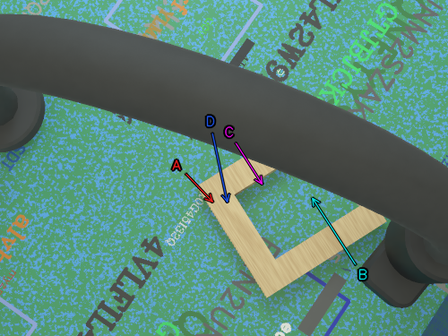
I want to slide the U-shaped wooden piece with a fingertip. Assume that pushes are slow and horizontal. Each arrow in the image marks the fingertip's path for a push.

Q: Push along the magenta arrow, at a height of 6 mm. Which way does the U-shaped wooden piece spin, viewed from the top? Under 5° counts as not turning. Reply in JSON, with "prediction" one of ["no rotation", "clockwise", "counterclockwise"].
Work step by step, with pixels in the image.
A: The push goes from (235, 143) to (261, 183).
In the image, it goes mostly down.
The center of mass is at (280, 211).
The push's line passes through the center of mass.
Pushing down, through the center of mass, slides it with almost no turn.
Answer: {"prediction": "no rotation"}
